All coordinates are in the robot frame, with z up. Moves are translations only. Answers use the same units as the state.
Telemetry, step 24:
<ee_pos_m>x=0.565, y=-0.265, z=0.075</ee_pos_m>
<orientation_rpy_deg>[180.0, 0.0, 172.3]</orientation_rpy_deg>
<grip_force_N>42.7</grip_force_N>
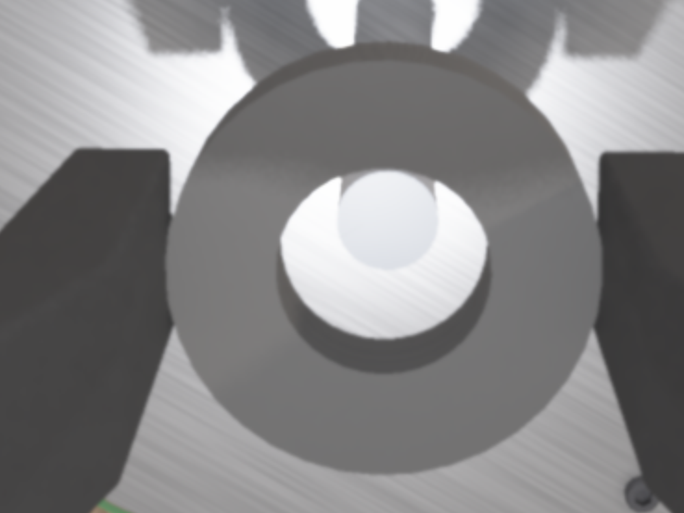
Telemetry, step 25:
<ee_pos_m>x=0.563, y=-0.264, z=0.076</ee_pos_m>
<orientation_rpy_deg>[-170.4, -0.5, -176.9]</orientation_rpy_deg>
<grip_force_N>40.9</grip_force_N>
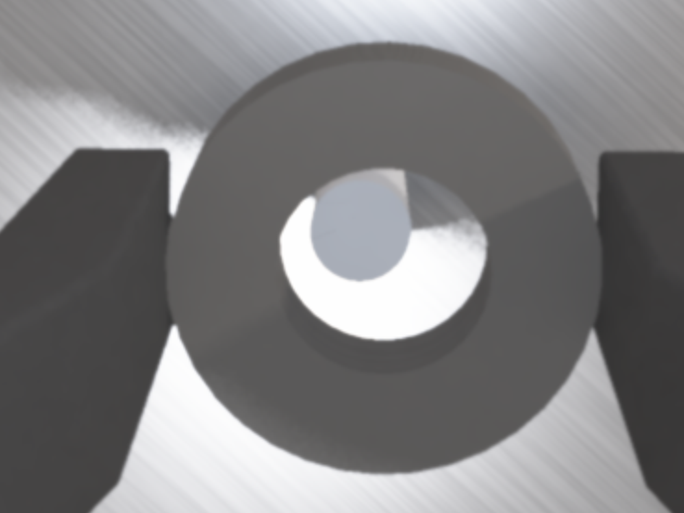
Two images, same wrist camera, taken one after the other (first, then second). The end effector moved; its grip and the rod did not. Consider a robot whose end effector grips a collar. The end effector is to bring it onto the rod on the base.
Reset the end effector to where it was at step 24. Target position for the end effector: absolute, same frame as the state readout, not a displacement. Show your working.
Now at x=0.563, y=-0.264, z=0.076
Move by x=0.002, y=-0.001, z=-0.001
x: 0.563 + 0.002 = 0.565
y: -0.264 - 0.001 = -0.265
z: 0.076 - 0.001 = 0.075
Answer: x=0.565, y=-0.265, z=0.075
